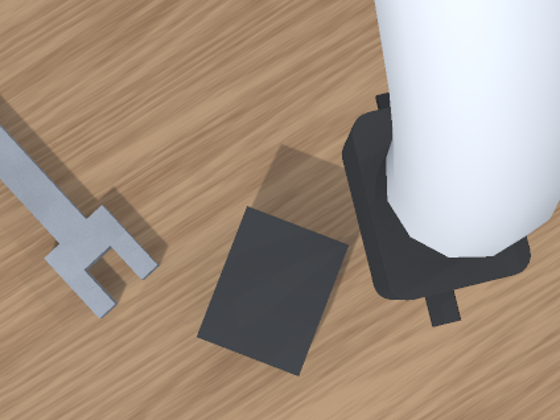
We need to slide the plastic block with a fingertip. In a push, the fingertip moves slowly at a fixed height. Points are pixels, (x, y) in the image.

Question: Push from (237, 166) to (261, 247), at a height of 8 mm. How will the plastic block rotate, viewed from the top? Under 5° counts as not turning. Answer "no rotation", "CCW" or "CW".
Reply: no rotation
